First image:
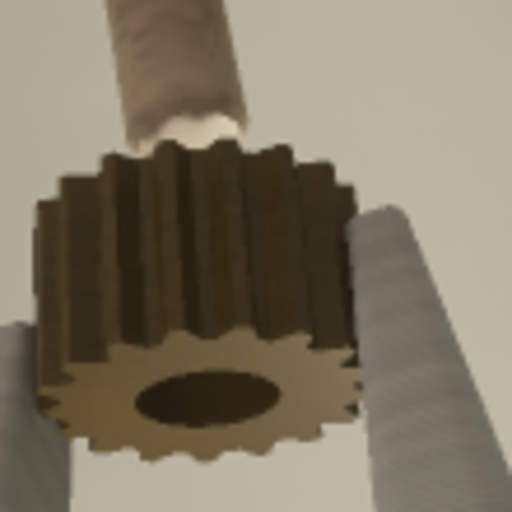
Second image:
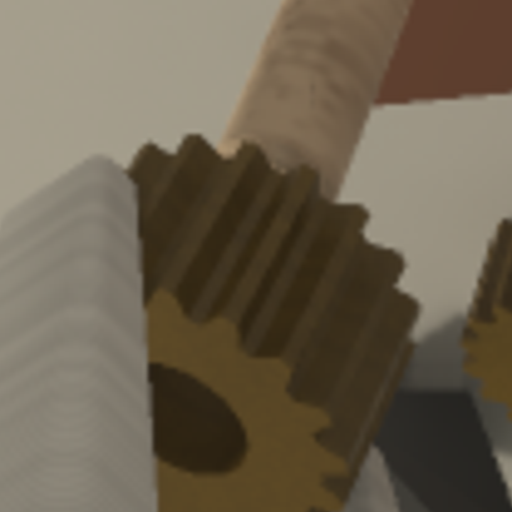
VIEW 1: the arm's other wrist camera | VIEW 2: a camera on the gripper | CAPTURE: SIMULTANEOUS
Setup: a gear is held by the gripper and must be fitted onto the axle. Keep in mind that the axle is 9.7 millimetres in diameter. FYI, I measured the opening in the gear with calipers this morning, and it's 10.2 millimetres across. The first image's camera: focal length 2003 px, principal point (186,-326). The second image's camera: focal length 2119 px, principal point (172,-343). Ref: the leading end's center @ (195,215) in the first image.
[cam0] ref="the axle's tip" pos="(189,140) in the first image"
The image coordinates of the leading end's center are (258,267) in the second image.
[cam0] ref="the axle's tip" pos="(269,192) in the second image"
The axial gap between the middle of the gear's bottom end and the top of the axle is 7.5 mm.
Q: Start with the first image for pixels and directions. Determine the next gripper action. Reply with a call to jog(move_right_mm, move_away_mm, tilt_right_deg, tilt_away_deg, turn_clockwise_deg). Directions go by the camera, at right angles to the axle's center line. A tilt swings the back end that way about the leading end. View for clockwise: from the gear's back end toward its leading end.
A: jog(0.6, 2.2, 6, -2, 0)
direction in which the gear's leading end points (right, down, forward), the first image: [-0.06, -0.75, 0.66]
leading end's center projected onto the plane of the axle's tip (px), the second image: (291,185)
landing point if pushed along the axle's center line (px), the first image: (179,128)

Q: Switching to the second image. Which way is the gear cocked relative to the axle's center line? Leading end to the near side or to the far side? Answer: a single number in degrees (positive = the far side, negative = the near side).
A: 3.3

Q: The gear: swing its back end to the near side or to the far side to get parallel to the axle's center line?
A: far side
